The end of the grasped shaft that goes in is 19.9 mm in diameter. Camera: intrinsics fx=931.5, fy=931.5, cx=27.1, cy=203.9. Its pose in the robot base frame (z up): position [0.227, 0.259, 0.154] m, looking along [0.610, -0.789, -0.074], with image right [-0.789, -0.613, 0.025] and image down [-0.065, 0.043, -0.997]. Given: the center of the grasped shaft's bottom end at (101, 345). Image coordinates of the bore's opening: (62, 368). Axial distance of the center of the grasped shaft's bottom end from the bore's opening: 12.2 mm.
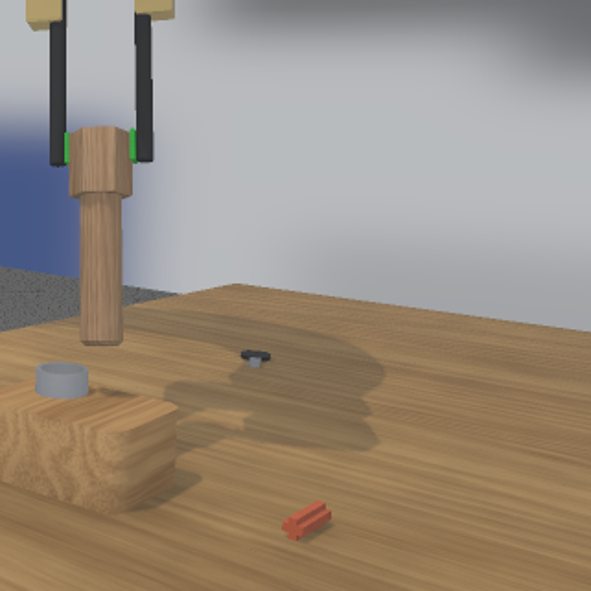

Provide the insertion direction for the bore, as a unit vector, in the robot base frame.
[0.00, 0.00, -1.00]

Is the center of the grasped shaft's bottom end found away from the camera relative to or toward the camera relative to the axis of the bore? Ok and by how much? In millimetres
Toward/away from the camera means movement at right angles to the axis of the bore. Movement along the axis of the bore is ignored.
Hard to tell from this view: somewhere between 7.0 mm toward and 7.0 mm away. I'd look again from closer, or from another side.

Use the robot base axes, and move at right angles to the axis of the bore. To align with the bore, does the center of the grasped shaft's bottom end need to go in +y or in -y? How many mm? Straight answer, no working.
7.7 mm +y

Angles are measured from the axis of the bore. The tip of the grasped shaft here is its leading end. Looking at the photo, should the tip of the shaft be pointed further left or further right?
It should be pointed further left.

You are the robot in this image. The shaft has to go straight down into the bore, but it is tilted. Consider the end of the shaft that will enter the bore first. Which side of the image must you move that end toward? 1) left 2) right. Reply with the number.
1

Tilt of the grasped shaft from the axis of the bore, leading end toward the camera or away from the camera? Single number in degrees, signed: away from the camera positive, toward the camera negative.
-15

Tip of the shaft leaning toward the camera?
Yes

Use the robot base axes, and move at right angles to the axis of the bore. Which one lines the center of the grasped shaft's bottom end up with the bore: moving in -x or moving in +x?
+x

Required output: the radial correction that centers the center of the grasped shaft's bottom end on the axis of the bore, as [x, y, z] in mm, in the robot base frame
[16.5, 7.7, 0.0]

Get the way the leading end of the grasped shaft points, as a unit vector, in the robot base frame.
[-0.17, 0.19, -0.97]

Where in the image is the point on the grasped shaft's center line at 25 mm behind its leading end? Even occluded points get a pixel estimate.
(101, 291)

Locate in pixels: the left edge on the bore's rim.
(40, 367)

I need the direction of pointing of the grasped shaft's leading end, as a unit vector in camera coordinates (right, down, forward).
[-0.01, 0.98, -0.18]

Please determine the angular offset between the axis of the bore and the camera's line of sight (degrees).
76

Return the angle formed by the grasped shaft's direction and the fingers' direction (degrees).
0

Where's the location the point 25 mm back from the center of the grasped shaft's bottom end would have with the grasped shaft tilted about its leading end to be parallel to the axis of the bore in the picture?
(103, 292)

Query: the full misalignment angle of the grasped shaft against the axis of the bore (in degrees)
15
